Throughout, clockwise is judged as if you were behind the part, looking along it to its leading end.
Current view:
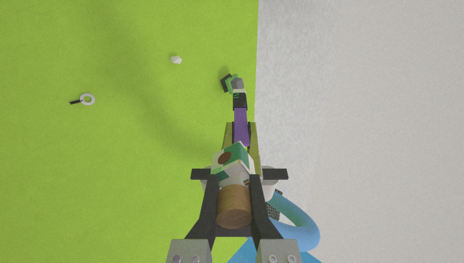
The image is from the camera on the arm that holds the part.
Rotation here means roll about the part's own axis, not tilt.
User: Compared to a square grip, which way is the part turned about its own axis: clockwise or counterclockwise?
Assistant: counterclockwise
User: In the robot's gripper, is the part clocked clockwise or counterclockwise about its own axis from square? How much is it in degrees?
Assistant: 31.6 degrees counterclockwise
